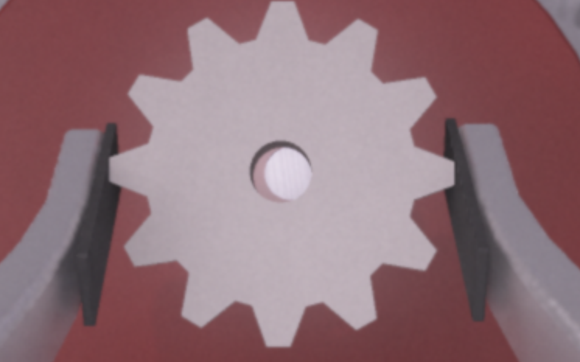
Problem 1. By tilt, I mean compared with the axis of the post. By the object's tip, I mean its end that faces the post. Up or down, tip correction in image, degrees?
Up 4.5°

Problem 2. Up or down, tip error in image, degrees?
Down 4.5°

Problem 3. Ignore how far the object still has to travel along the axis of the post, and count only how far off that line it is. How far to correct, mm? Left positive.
-1.2 mm

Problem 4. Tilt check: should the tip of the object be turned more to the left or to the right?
left
